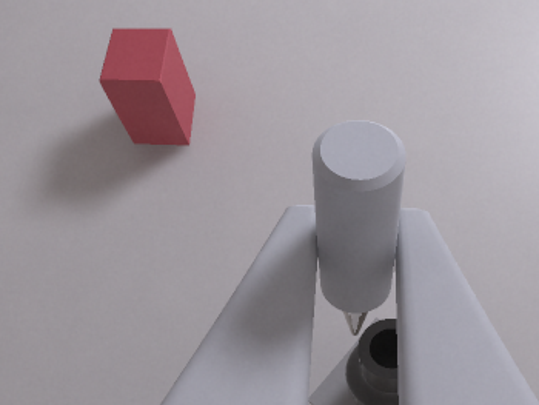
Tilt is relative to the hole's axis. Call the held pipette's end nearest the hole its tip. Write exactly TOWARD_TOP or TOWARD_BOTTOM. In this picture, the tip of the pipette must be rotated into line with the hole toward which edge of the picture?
TOWARD_TOP

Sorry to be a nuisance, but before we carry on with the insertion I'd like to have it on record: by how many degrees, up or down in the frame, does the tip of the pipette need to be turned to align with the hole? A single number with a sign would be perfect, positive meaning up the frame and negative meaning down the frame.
+10°

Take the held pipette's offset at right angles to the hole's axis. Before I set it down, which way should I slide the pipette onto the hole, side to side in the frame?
Right

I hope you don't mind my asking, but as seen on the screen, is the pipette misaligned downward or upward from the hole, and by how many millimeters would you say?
Upward, 3.0 mm

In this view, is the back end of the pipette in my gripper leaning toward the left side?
No

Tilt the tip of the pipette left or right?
Right

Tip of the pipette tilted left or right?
Left
